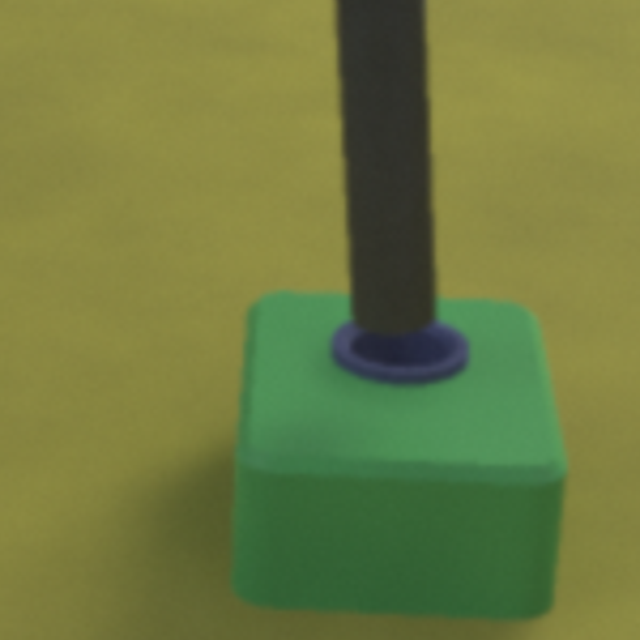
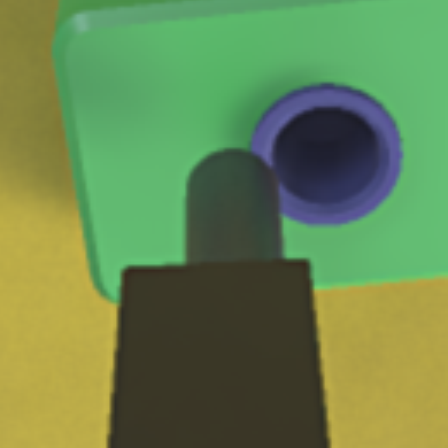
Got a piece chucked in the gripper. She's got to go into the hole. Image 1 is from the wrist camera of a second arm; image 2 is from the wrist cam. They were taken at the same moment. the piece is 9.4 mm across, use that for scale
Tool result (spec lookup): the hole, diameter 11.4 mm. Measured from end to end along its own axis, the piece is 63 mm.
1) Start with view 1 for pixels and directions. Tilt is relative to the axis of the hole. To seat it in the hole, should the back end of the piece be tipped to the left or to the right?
right
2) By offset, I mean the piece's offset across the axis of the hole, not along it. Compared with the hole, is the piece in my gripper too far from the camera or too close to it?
It's too close to the camera.
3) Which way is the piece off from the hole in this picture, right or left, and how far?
Left, 0.8 mm
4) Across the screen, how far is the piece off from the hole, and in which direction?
0.8 mm to the left
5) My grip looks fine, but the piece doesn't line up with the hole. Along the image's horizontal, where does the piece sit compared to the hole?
To the left of it.
